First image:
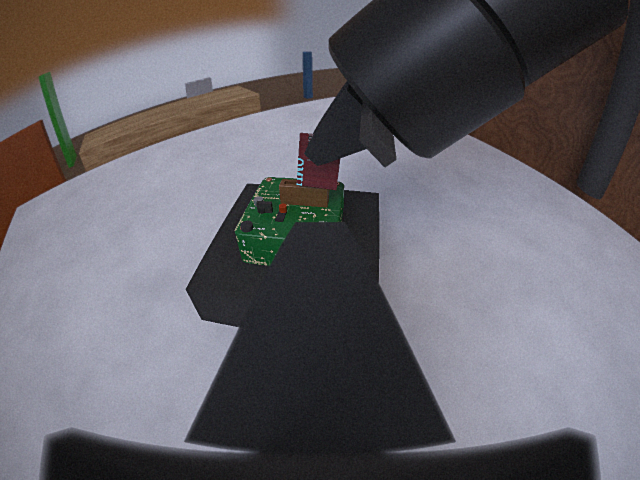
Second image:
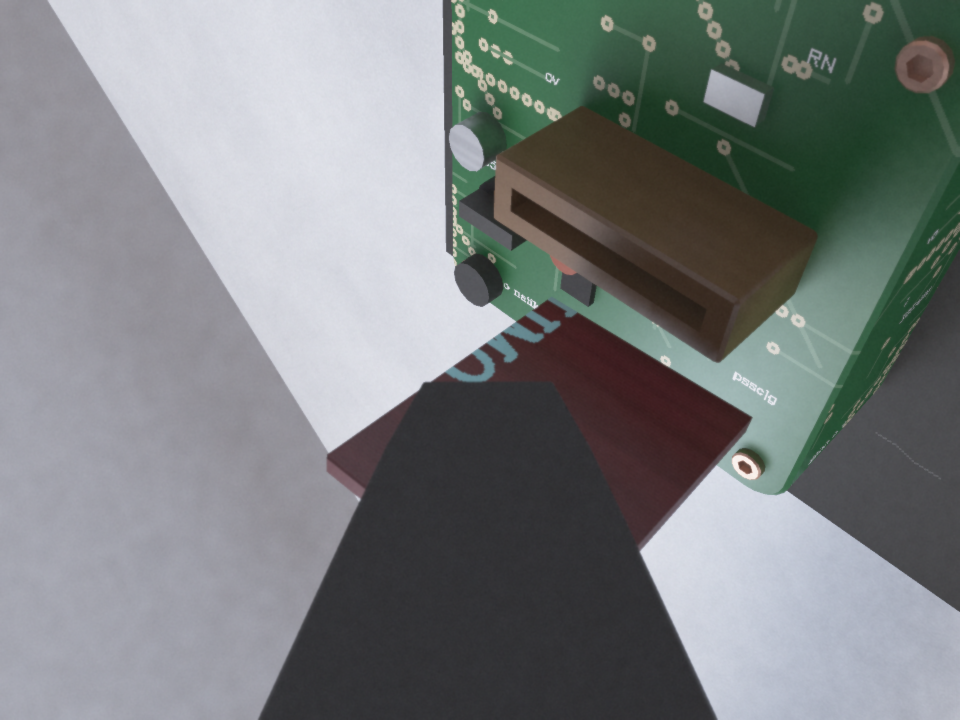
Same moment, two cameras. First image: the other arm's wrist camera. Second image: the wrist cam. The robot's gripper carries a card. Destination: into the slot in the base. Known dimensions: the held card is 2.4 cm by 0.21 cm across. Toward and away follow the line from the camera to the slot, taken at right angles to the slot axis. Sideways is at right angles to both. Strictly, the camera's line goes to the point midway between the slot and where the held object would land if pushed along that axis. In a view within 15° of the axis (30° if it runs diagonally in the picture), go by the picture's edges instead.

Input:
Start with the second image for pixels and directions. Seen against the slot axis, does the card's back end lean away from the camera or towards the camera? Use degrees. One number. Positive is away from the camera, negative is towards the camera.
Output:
-9
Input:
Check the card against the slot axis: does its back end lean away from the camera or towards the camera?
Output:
towards
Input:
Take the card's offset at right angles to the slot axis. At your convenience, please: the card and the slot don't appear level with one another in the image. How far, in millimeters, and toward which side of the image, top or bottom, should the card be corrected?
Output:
Toward the top, 11.0 mm
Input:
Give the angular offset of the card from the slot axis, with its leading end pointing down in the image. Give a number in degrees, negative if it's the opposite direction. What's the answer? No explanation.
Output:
0
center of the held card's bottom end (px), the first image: (316, 186)
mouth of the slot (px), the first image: (304, 183)
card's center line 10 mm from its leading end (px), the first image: (317, 171)
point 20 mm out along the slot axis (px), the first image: (303, 154)
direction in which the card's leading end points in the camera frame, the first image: [-0.09, 0.82, 0.56]
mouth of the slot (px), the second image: (600, 256)
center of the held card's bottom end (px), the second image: (645, 360)
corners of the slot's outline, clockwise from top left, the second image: (511, 187), (706, 309), (699, 332), (510, 211)
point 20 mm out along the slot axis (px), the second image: (458, 360)
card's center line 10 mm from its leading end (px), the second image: (589, 409)
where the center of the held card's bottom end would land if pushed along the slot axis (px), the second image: (659, 347)
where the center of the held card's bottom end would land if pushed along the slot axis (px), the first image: (316, 190)
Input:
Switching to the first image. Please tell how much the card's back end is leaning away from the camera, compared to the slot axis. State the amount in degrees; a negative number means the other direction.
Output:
7
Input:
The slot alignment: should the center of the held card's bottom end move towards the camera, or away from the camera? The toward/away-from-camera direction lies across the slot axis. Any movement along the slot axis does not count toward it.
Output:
away
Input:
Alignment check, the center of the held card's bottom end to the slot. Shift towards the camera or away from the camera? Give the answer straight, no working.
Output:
away
